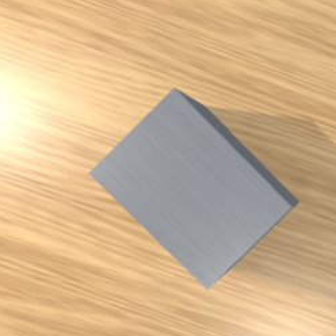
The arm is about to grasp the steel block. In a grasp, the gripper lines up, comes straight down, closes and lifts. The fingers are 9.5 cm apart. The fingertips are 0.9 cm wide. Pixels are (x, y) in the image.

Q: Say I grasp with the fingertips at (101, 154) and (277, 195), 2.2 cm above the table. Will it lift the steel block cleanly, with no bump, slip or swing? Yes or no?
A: No
